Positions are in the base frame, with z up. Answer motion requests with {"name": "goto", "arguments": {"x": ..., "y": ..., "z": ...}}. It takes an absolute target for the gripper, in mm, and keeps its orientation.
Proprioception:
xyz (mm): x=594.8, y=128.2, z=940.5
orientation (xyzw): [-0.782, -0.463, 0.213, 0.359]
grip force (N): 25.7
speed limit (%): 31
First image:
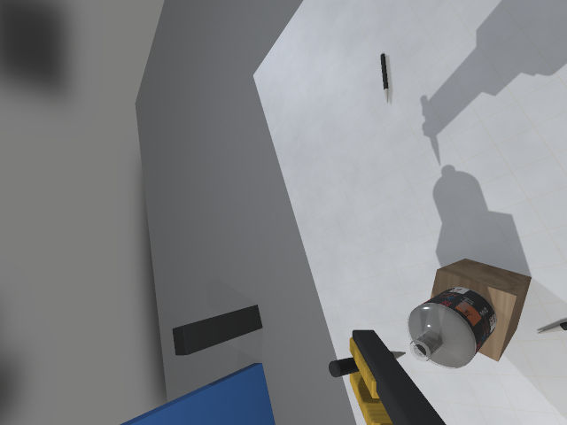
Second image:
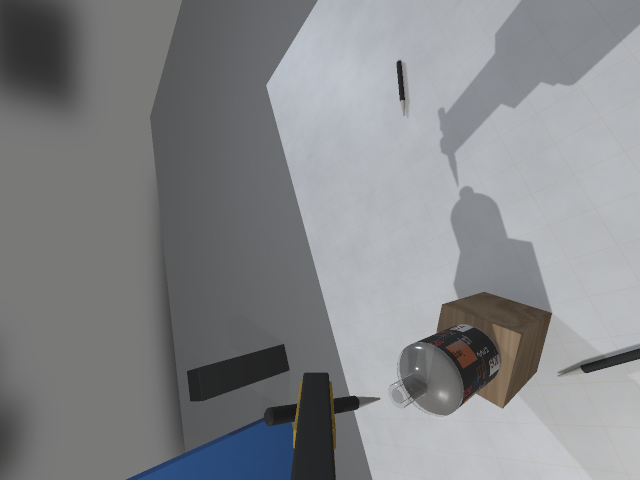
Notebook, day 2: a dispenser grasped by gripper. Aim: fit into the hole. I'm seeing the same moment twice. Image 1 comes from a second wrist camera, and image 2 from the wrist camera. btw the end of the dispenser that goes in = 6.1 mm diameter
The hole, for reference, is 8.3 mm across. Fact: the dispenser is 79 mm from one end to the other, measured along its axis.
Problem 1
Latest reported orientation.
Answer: [-0.782, -0.463, 0.213, 0.359]
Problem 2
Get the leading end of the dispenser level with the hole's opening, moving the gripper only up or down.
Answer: {"name": "goto", "arguments": {"x": 594.8, "y": 128.2, "z": 930.6}}
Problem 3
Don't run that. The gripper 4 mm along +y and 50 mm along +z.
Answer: {"name": "goto", "arguments": {"x": 594.8, "y": 132.2, "z": 990.5}}
